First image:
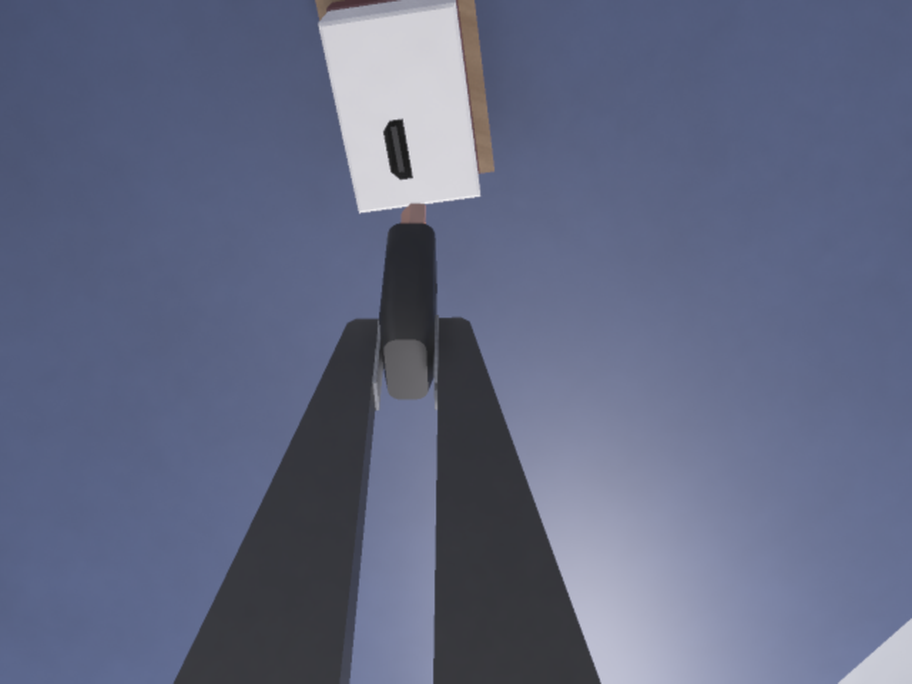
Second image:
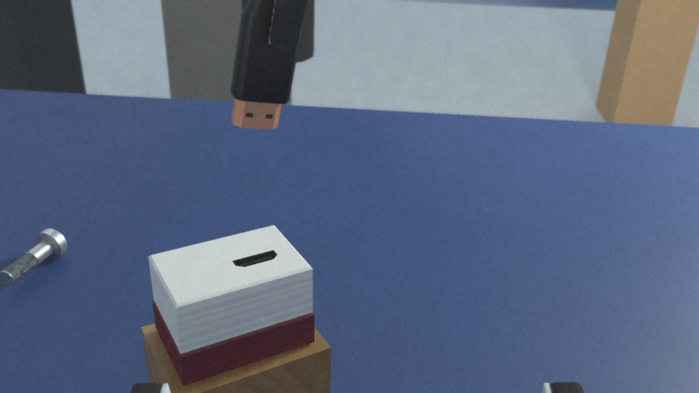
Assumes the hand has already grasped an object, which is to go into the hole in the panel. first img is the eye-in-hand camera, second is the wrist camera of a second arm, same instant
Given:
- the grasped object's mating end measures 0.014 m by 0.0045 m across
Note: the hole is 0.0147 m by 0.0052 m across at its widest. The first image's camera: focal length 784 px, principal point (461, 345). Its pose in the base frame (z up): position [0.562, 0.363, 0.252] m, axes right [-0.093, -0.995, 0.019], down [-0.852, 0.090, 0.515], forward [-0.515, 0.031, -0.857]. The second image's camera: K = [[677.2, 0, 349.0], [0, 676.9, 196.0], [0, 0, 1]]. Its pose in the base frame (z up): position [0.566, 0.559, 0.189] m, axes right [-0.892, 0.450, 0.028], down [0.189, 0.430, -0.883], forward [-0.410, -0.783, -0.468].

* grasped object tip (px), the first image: (414, 233)
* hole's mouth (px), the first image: (397, 150)
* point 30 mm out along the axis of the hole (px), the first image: (390, 194)
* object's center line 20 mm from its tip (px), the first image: (410, 297)
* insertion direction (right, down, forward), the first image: [-0.02, -0.52, 0.86]
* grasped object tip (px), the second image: (255, 126)
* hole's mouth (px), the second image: (256, 259)
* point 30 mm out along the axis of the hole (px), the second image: (252, 177)
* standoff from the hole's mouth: 4.44 cm
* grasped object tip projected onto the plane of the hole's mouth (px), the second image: (260, 249)
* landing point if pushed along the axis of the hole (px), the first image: (420, 161)
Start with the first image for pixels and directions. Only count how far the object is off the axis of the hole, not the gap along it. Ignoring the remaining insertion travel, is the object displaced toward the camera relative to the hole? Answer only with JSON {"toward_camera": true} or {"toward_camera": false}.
{"toward_camera": false}
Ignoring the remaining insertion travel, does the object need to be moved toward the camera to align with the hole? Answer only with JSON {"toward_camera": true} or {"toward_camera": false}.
{"toward_camera": true}
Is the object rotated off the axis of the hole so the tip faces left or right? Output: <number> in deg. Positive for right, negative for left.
-1
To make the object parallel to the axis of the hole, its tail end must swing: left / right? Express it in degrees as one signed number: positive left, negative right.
1
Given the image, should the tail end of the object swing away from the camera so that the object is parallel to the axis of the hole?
no
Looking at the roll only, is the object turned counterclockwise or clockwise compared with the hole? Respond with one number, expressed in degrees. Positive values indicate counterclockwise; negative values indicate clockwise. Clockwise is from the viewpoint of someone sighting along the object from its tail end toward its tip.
-7
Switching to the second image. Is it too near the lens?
No
